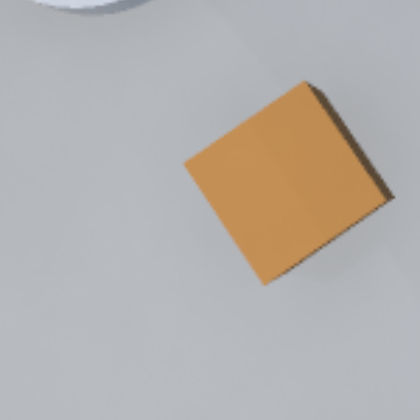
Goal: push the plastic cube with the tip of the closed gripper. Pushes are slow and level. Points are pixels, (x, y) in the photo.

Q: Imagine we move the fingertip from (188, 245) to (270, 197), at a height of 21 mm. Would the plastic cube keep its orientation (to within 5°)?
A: Yes.
